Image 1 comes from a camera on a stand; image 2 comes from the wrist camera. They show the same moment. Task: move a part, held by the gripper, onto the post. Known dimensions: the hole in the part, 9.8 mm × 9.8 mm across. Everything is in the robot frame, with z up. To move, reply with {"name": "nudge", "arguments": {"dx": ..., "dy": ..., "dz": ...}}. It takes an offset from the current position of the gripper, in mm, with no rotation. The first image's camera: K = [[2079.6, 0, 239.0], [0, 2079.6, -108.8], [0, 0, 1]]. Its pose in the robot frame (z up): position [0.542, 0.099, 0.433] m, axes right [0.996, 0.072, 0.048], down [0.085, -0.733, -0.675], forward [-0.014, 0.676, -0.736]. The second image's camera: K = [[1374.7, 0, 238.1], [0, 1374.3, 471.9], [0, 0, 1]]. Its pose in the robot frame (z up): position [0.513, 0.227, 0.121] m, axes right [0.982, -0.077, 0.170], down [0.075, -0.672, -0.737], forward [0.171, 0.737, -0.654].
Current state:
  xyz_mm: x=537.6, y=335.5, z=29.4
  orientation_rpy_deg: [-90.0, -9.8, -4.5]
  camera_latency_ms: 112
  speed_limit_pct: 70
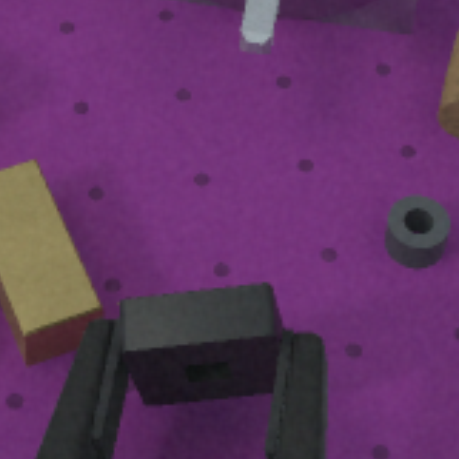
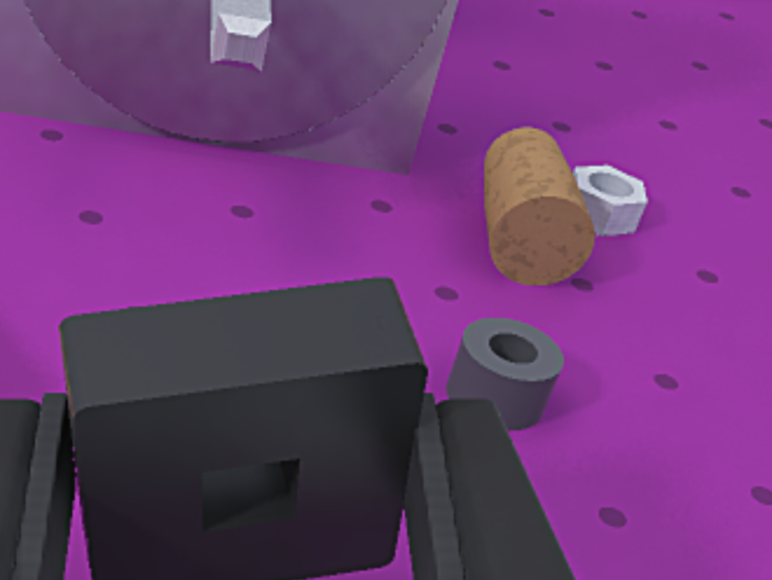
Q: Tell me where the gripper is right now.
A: x=537.6, y=335.5, z=29.4
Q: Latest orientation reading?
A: [-90.0, -9.8, -4.5]
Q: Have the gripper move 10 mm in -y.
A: {"name": "nudge", "arguments": {"dx": 0.0, "dy": -10.0, "dz": 0.0}}
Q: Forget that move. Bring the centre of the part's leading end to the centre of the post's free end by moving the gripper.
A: {"name": "nudge", "arguments": {"dx": 5.7, "dy": 71.3, "dz": 7.6}}
